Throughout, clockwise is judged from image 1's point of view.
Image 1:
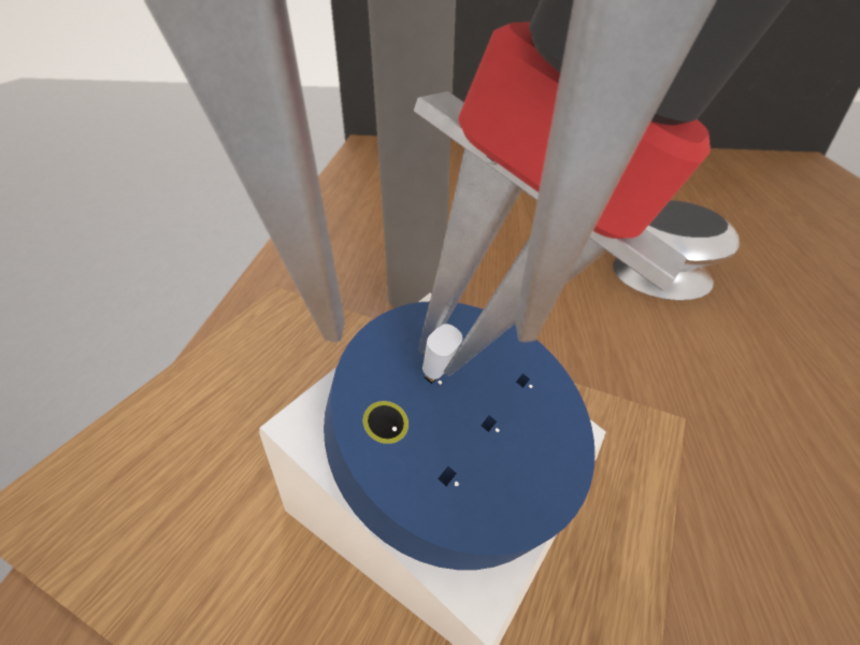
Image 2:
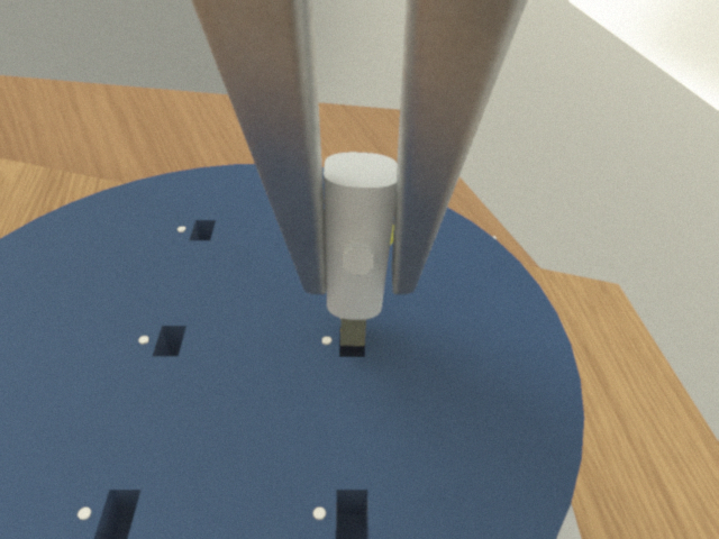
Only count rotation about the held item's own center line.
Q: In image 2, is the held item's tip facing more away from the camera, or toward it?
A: away
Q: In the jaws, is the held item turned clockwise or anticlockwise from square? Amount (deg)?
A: 0.4 degrees anticlockwise
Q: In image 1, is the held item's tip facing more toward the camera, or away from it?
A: away
